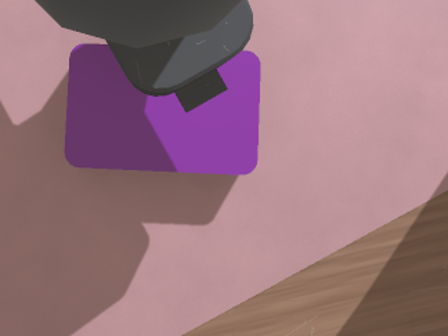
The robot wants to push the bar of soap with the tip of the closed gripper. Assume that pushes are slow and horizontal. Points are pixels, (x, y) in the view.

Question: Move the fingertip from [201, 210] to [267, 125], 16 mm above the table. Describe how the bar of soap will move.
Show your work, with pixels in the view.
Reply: In the view, it goes mostly up.
The center of mass is at [162, 108].
The push's line passes right of the center of mass.
Pushing up, right of the center of mass, turns it counterclockwise.
Answer: It slides, and turns counterclockwise by about 25° (seen from above).
